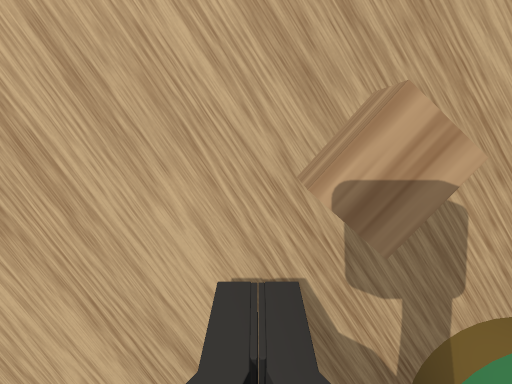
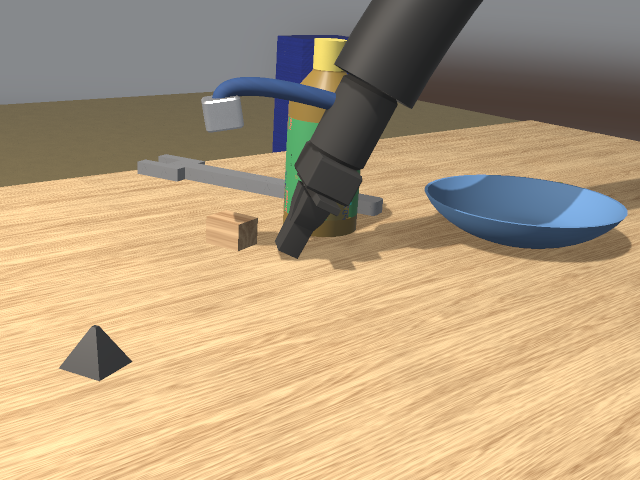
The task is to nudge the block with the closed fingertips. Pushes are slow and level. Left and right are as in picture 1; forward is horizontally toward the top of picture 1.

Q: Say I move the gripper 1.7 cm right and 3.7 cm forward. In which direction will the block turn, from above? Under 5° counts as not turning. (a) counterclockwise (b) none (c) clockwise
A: c

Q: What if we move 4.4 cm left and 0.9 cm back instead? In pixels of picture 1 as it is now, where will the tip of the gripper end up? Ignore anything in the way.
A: [115, 327]

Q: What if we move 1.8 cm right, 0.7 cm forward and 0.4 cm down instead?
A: [315, 272]

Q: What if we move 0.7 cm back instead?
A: [258, 321]
